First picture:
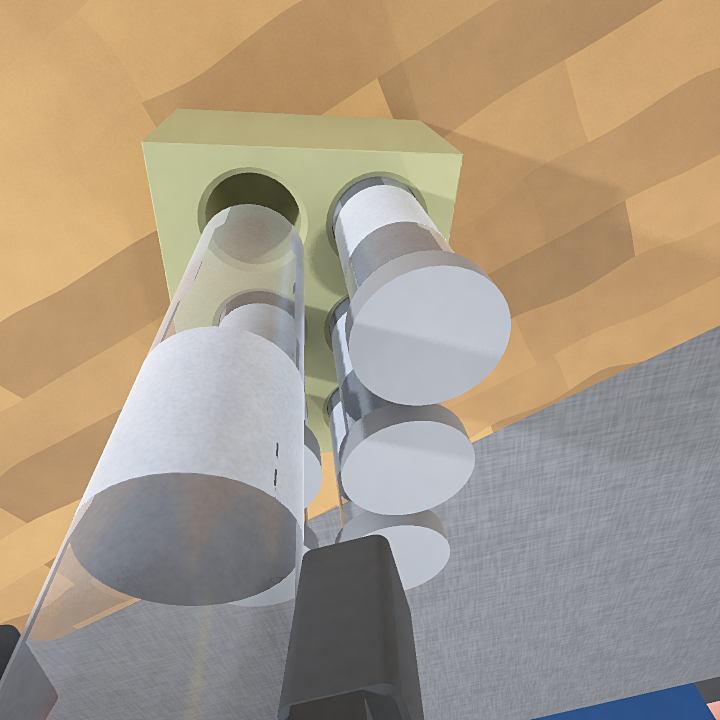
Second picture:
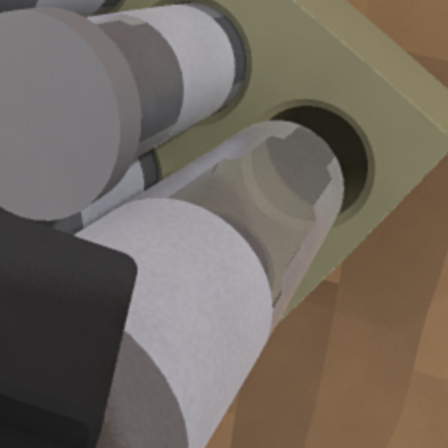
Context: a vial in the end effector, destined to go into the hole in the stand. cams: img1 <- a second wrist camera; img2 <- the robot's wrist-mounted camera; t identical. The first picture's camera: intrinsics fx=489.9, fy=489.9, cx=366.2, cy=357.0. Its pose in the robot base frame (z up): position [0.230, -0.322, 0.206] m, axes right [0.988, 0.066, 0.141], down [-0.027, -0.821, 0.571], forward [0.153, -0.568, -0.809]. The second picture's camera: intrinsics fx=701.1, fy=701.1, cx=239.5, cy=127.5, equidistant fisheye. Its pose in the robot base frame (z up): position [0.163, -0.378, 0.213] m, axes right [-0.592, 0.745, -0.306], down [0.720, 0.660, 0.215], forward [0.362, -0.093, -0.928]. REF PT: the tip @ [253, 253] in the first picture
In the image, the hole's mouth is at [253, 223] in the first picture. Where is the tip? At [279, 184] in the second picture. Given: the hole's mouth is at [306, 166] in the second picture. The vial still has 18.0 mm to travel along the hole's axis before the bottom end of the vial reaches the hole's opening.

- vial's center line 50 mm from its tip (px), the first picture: [231, 358]
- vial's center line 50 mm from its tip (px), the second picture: [198, 269]
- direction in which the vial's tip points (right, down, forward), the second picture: [0.29, -0.18, 0.94]
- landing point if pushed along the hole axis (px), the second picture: [298, 162]
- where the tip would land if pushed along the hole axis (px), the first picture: [256, 229]
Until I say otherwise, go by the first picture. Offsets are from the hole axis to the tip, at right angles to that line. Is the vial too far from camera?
Yes
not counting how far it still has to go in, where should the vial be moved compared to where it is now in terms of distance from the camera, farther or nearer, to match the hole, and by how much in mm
nearer, 2.0 mm
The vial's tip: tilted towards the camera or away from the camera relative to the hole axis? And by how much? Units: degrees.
towards, 1 degree
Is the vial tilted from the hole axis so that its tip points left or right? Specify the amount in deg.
right, 2 degrees
